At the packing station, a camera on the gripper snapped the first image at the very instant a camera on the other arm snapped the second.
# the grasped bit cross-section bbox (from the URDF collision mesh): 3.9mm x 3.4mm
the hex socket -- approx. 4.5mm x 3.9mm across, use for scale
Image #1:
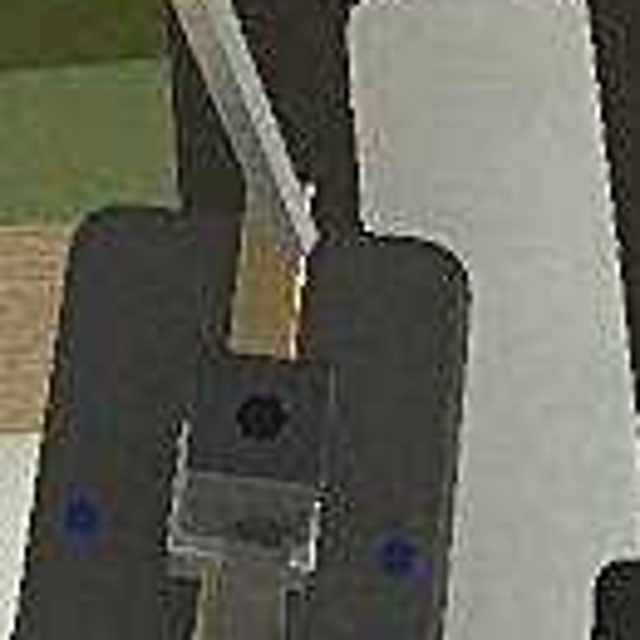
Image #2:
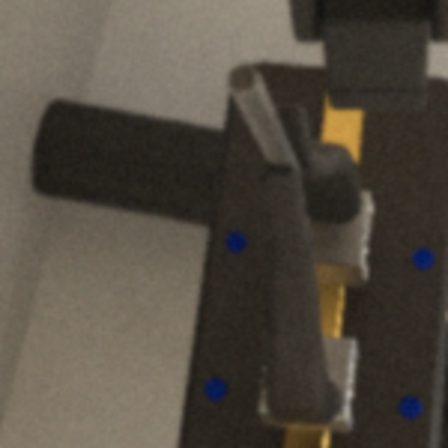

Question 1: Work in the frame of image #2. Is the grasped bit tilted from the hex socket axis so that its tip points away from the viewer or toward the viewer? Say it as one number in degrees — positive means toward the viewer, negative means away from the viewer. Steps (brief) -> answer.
Tip at (242, 78)
50 mm back along its center line: (275, 146)
If it were straight, that would be at (274, 210)
The difference has a component of 60.9 px away from the viewer
At about 6.44 px/mm, that's 60.9 / 6.44 = 9.5 mm
Its tail end leans asin(9.5 / 50) = 11° that way, so its tip points toward the viewer
Answer: 11
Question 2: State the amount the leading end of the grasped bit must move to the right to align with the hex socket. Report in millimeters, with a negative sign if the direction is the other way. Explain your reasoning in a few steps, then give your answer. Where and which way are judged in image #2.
Tip at (242, 78), hex socket at (377, 64)
Gap along the axis ≈ 1.3 mm
Pushed straight in, it lands at (241, 74)
Its miss has a component of 135.9 px to the left
Scale that way ≈ 8.74 px/mm
Offset = 135.9 / 8.74 = 15.5 mm
Answer: 15.5
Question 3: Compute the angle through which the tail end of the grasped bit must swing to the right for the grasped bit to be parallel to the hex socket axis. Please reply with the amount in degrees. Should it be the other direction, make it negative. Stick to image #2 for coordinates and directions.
-2
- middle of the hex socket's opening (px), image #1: (261, 417)
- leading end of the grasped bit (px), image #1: (295, 238)
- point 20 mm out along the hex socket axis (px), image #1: (273, 352)
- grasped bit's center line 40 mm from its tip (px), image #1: (220, 49)
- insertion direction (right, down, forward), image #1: [-0.01, 0.37, 0.93]
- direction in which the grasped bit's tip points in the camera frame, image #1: [0.18, 0.38, 0.90]
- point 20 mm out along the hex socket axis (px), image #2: (379, 126)
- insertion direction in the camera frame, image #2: [0.00, -0.38, -0.93]
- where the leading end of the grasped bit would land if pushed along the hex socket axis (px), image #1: (294, 242)
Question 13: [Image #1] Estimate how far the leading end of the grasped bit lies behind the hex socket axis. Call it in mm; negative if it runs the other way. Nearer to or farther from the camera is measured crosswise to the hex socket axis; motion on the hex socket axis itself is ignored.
15.6
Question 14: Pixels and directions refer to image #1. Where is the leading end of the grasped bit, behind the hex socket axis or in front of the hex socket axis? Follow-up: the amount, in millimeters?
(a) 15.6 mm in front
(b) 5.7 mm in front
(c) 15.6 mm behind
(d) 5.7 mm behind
c
